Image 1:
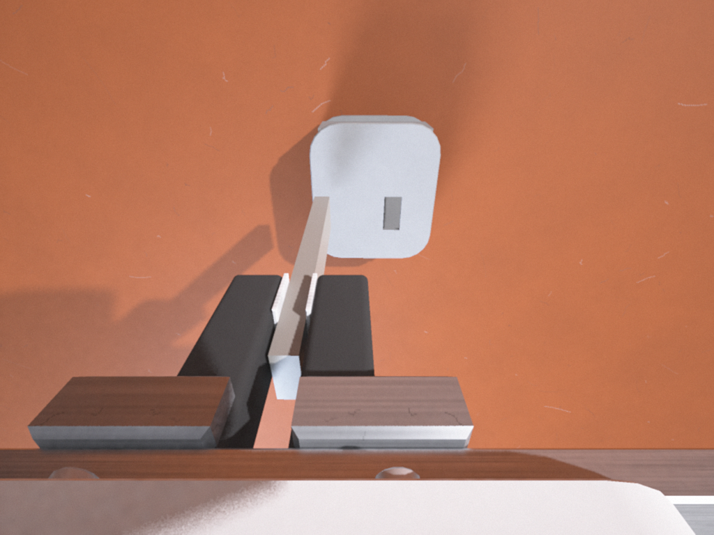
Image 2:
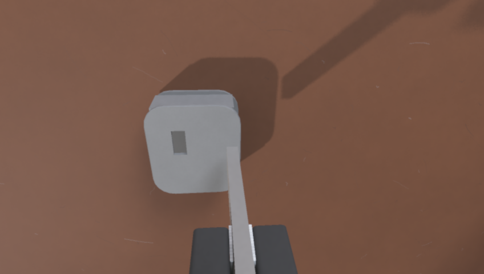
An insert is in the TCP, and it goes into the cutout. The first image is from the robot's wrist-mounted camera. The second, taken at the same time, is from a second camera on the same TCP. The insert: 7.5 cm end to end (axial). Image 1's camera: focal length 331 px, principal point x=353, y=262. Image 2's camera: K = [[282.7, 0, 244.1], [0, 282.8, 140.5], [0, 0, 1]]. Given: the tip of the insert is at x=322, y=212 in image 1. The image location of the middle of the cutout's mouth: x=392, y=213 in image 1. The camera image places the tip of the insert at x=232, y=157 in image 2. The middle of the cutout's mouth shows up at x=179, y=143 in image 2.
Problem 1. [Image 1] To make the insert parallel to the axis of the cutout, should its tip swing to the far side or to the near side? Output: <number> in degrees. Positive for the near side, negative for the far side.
-3
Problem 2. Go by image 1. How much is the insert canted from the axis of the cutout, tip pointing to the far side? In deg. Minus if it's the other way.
-3
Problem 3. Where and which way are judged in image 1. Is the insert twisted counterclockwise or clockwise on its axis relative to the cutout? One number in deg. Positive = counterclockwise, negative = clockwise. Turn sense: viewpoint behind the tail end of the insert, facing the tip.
0
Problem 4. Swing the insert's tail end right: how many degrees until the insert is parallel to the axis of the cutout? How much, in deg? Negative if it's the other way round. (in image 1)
0
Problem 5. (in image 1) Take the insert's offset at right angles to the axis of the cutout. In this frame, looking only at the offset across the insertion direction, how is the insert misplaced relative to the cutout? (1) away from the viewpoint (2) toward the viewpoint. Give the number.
2
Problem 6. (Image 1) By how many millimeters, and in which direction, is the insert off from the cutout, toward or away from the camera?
4.3 mm toward the camera
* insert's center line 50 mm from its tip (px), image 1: x=304, y=296
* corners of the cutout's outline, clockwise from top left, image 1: x=384, y=196, x=402, y=196, x=399, y=230, x=382, y=229
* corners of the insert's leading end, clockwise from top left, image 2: x=226, y=146, x=237, y=146, x=237, y=168, x=226, y=168
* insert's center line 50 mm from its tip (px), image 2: x=239, y=230
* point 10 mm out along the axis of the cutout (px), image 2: x=177, y=153
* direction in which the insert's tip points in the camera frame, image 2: [-0.09, -0.46, 0.88]
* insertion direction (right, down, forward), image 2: [-0.09, -0.51, 0.86]
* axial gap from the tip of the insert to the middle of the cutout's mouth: 9.2 mm
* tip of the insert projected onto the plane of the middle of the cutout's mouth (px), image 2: x=231, y=148
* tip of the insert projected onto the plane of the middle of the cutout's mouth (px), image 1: x=325, y=204
